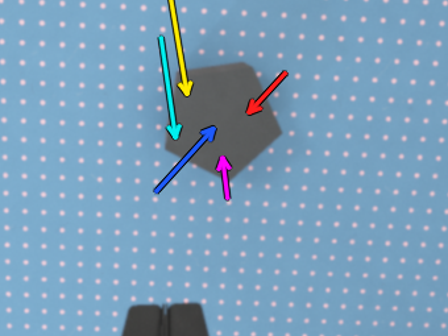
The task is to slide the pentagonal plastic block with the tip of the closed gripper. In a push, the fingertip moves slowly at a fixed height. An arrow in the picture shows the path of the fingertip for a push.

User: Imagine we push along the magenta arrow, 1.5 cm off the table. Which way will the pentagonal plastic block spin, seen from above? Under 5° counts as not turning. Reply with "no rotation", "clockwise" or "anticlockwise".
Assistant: no rotation
